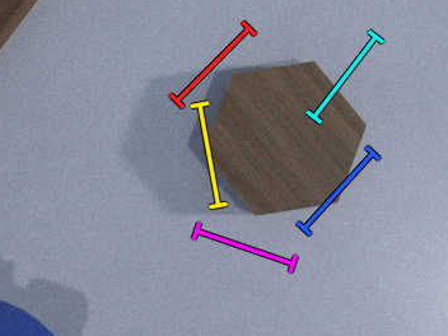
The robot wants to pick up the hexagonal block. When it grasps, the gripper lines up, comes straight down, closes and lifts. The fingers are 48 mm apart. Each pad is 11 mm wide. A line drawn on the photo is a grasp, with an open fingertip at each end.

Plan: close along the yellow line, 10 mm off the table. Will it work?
No.
